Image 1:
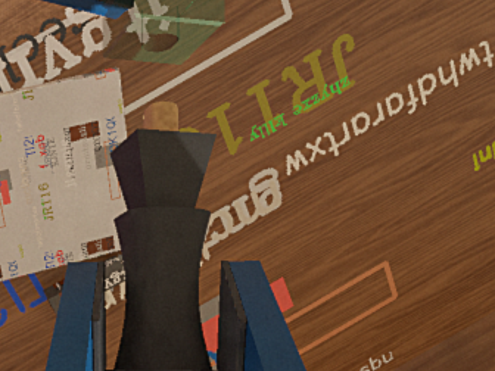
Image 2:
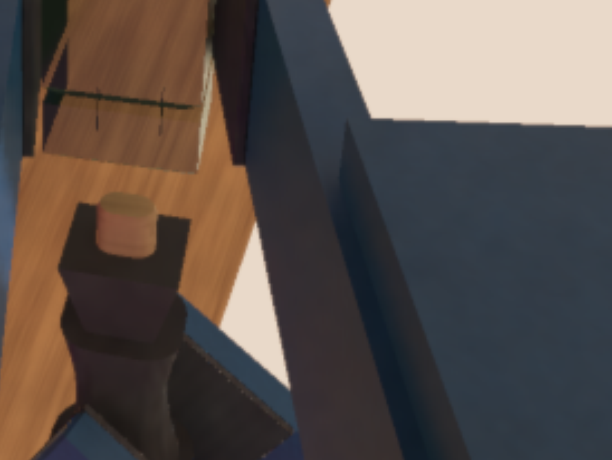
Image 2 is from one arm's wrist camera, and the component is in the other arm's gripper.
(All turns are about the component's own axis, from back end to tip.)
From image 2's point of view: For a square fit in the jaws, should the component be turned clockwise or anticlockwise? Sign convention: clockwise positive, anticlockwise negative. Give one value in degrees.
18

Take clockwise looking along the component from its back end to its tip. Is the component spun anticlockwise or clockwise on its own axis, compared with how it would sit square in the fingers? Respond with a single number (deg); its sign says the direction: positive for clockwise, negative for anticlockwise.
18

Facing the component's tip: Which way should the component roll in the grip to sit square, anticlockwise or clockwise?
clockwise
